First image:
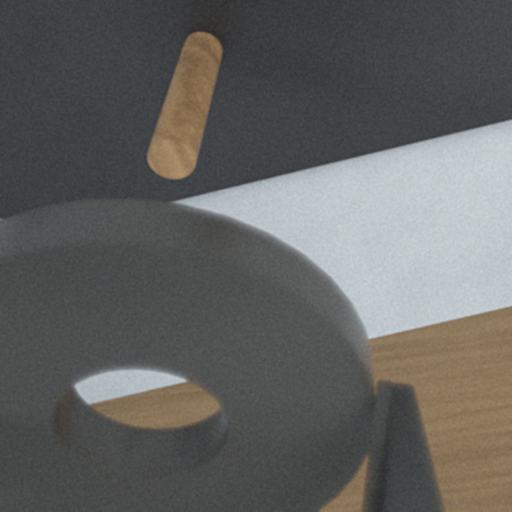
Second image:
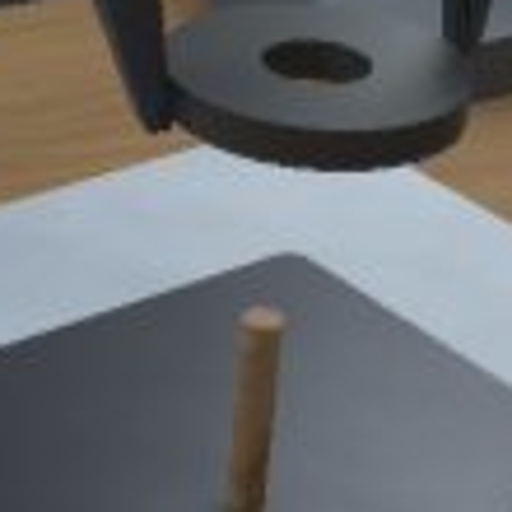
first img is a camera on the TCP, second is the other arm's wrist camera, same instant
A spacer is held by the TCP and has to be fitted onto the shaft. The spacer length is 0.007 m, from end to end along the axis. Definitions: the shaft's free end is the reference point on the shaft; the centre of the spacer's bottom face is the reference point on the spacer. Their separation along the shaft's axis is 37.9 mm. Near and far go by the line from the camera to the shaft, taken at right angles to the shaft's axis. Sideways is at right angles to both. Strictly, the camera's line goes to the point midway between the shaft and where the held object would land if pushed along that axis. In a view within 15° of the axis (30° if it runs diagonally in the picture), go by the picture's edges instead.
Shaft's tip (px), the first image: (171, 159)
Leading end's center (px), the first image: (154, 377)
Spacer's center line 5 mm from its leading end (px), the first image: (145, 414)
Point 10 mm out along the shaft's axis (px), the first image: (159, 200)
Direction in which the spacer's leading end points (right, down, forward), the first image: [-0.11, -0.61, 0.79]
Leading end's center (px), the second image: (313, 102)
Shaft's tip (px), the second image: (262, 318)
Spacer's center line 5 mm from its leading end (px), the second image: (316, 71)
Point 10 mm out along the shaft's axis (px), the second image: (268, 262)
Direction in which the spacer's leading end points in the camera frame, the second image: [-0.02, 0.86, 0.51]
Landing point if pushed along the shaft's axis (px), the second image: (291, 325)
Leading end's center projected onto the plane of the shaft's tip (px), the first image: (199, 178)

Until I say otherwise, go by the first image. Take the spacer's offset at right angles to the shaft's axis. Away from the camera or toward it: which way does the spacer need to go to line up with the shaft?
toward

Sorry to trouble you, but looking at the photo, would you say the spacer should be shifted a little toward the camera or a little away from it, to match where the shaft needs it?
toward

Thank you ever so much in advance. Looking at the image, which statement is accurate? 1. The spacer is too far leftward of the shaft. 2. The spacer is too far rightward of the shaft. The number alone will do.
2

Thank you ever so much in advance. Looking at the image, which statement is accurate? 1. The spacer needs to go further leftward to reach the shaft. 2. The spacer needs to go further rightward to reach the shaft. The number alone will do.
1
